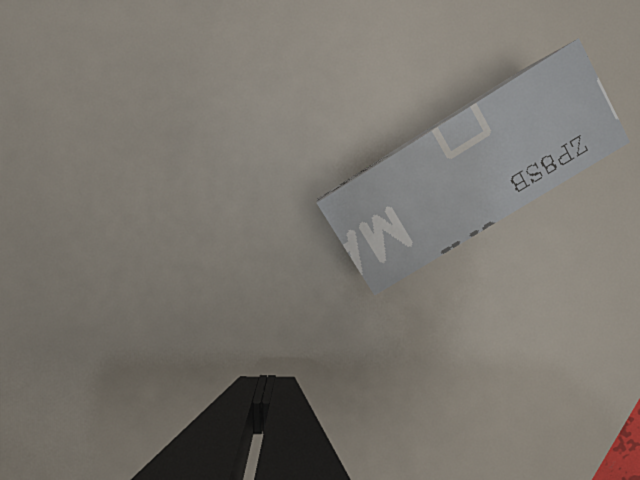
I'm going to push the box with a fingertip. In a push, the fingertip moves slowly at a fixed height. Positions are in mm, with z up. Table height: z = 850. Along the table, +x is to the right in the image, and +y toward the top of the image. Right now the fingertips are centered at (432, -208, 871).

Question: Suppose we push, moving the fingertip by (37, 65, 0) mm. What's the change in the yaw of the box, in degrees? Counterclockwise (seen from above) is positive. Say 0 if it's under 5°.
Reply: -15

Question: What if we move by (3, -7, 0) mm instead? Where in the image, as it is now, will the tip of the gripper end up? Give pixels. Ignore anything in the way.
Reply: (278, 409)

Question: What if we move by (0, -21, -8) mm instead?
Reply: (272, 435)
